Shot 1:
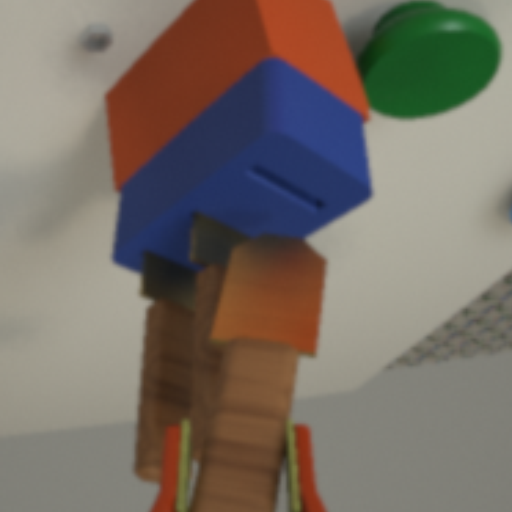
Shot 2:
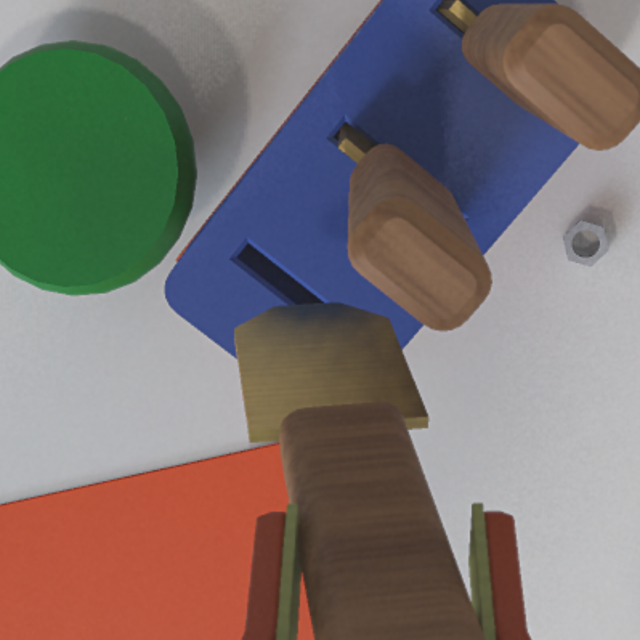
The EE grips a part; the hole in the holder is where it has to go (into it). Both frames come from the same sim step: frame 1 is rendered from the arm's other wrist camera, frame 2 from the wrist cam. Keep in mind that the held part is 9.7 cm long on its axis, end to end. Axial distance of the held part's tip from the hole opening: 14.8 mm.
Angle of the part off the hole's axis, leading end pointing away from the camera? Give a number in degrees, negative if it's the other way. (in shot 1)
13
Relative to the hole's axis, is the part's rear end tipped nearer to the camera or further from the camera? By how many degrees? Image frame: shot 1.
Nearer, 13°
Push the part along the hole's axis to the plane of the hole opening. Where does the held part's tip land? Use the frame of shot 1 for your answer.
[282, 193]
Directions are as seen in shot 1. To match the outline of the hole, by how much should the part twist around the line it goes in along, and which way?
Clockwise, 40°.
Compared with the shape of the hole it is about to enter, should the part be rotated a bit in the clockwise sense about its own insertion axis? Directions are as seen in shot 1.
Yes
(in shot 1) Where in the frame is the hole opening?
[288, 189]
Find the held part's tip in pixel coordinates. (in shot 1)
[283, 236]
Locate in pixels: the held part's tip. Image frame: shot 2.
[306, 306]
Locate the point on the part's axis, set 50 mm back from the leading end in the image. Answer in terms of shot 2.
[352, 475]
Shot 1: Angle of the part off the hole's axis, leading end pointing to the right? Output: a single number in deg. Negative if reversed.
8
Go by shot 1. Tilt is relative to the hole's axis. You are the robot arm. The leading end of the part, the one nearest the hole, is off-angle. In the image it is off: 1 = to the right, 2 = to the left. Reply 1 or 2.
1
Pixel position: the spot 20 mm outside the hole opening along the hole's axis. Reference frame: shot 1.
[290, 248]
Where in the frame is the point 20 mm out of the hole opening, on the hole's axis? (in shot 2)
[295, 326]
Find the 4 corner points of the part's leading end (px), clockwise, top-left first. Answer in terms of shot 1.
[264, 232], [303, 237], [302, 240], [263, 235]
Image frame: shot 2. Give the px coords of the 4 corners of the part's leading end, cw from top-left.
[274, 306], [338, 301], [338, 307], [274, 311]
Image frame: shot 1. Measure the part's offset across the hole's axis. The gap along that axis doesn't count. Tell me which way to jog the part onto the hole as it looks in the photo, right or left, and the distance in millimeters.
Right, 1.8 millimeters
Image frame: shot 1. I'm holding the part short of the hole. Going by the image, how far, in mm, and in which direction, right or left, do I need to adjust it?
1.8 mm, right
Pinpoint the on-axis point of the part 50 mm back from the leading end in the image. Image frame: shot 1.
[256, 387]
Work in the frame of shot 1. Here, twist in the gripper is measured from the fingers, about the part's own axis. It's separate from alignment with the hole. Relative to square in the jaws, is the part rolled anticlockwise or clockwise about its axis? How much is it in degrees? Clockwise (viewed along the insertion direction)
Clockwise, 1°
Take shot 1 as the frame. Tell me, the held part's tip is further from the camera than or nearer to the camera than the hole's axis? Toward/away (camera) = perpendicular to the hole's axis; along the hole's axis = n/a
Further
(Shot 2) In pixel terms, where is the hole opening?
[300, 297]
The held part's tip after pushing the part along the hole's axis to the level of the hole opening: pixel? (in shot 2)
[309, 286]
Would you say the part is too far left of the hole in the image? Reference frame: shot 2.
No
